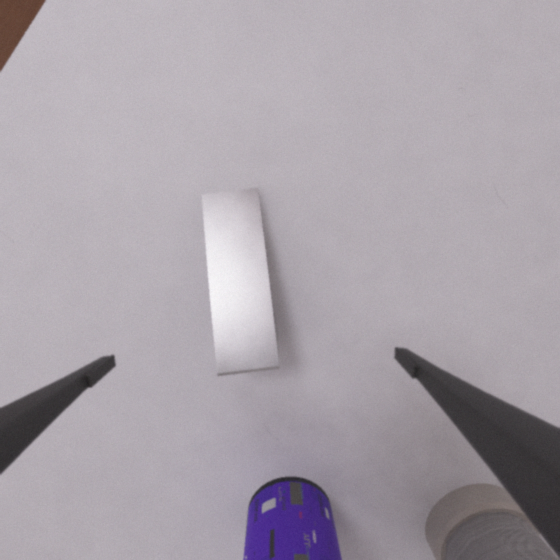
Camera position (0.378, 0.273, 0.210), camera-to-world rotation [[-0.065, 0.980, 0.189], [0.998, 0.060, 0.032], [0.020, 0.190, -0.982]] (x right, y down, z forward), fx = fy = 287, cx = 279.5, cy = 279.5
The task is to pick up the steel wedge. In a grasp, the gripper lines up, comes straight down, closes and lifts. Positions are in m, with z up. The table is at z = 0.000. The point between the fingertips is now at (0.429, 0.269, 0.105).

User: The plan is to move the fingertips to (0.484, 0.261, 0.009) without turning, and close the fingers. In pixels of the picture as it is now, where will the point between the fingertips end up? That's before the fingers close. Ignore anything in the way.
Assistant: (249, 366)

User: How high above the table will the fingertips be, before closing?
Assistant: 0.009 m

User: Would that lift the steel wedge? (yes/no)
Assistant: no
